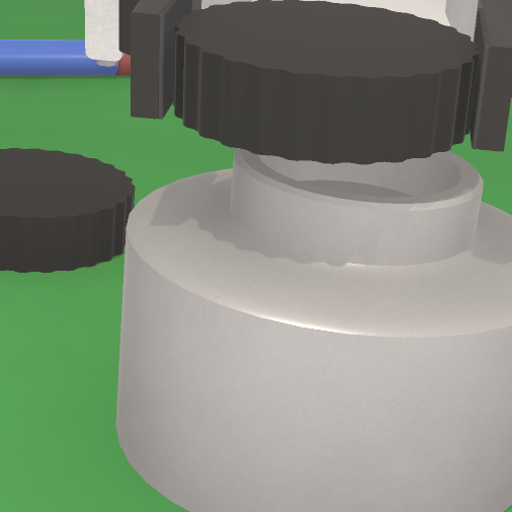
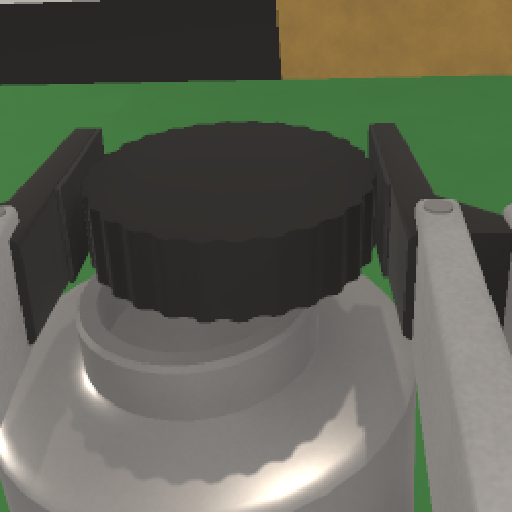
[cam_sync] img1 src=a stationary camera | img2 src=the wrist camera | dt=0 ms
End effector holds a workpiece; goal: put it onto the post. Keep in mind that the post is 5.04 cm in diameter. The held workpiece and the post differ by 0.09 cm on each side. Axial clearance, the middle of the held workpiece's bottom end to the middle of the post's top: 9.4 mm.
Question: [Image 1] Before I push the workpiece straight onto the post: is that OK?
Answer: No. Swing the workpiece's top 2 degrees to the right, pivoting on its leading end. Shift the workpiece 9 mm to the right and 3 mm away from the viewer. Then push it straight on.
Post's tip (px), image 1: [360, 161]
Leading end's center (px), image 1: [322, 113]
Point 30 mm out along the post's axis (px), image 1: [379, 11]
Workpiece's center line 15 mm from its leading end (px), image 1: [327, 37]
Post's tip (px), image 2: [197, 286]
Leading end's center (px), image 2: [234, 238]
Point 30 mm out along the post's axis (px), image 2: [180, 156]
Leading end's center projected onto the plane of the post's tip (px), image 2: [238, 277]
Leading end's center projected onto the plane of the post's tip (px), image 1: [317, 159]
